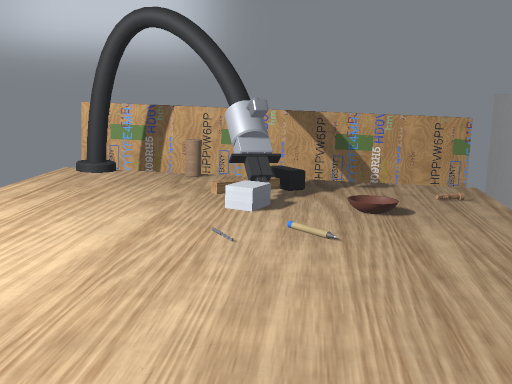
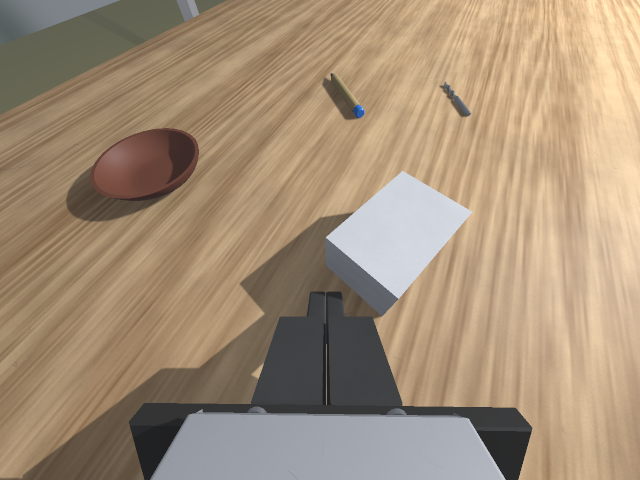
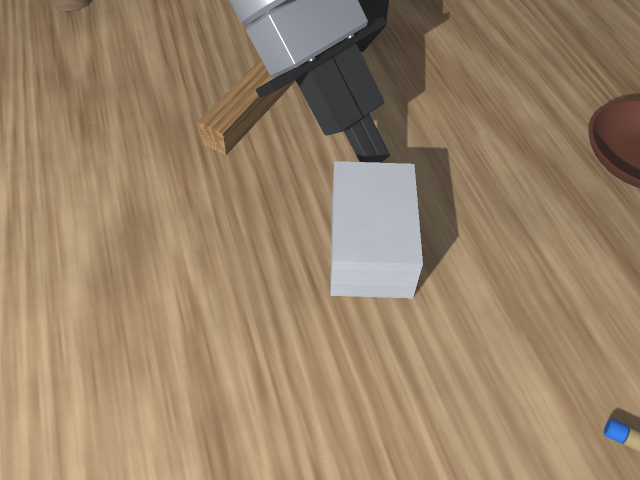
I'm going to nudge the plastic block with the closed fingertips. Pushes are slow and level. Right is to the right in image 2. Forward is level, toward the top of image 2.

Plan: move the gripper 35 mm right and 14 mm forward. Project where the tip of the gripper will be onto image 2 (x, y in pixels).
[381, 276]

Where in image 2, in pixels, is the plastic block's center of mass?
[392, 240]

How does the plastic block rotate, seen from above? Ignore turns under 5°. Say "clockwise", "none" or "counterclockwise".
counterclockwise

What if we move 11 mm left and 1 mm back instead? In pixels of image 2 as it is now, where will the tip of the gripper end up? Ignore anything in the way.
[308, 302]

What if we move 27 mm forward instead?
[325, 259]

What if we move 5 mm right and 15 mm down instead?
[333, 306]
